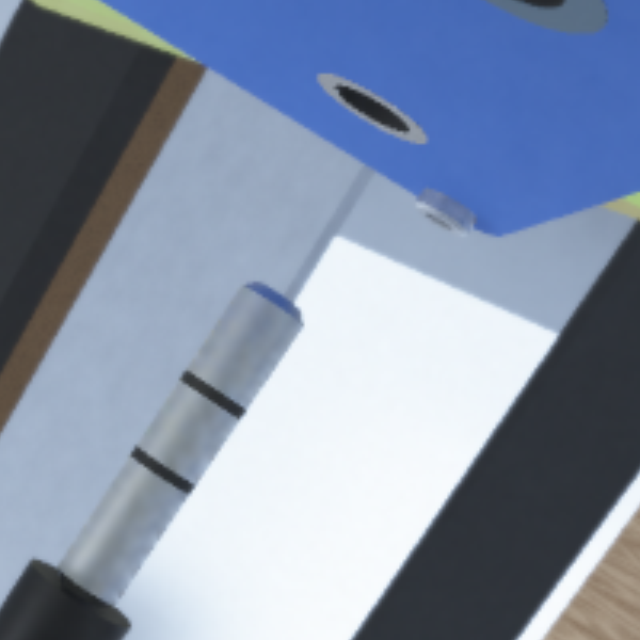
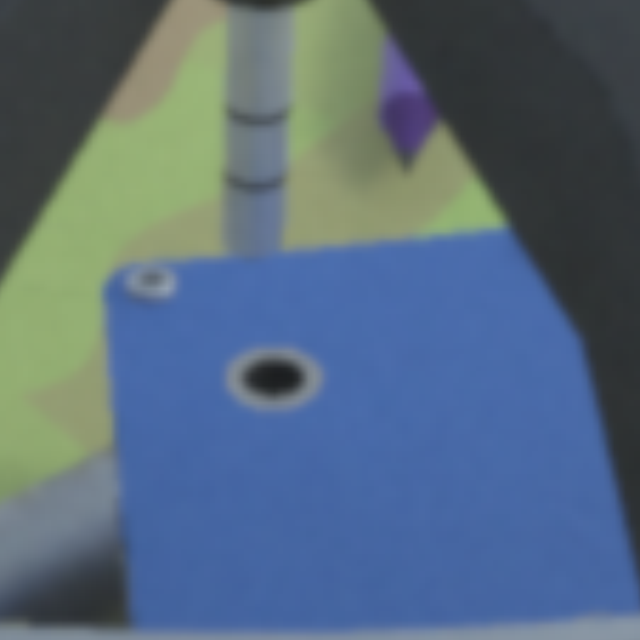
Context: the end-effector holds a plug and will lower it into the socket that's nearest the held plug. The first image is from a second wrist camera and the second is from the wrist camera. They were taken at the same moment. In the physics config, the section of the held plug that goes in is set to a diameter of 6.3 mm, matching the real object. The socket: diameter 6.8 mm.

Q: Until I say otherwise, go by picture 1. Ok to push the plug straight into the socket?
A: Not yet. Swing the plug's tail end 2 deg right, pivoting on its leading end. Shift the plug 1.5 mm left and 3.3 mm toward the camera. Then slide it straight in.

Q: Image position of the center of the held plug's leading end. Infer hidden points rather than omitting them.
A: (279, 296)

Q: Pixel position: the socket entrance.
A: (372, 108)

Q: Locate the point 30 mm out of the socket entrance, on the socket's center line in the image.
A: (167, 446)

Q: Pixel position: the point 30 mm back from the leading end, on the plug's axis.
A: (81, 593)

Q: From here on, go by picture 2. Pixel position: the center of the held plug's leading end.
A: (252, 247)

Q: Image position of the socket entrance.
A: (273, 377)

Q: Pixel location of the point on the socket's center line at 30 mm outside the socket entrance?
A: (272, 138)

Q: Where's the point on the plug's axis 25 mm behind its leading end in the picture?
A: (260, 30)

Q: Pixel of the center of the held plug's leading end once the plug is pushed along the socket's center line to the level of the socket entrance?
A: (253, 359)

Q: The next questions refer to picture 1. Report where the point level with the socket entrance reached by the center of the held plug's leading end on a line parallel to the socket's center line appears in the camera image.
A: (383, 125)

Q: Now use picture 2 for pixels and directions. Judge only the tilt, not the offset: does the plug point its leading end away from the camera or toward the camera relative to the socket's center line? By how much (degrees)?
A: 0 deg
